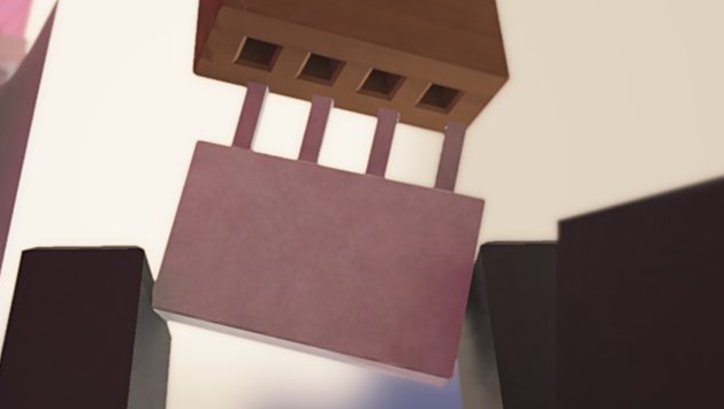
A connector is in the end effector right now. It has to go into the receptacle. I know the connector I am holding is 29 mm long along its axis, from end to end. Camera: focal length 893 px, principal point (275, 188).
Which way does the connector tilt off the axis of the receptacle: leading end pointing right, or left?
right
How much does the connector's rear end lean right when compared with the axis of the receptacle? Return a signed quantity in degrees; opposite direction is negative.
-15
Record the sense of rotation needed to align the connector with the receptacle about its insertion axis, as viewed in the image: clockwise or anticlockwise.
clockwise
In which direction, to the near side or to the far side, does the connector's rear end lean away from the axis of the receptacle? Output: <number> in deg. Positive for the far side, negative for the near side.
16
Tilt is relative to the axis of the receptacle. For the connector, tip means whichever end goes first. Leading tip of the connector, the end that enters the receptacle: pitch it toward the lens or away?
Away
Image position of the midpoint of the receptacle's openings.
(351, 77)
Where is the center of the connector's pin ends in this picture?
(356, 106)
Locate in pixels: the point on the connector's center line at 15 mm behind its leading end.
(327, 225)
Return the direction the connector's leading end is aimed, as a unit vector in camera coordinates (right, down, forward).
[0.24, -0.93, 0.28]
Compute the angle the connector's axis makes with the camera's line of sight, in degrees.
68
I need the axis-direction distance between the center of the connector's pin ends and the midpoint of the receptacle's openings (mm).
5
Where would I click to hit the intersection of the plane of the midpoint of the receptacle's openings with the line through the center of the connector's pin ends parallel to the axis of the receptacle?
(354, 76)
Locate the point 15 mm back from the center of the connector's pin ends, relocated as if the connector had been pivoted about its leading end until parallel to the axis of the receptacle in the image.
(361, 212)
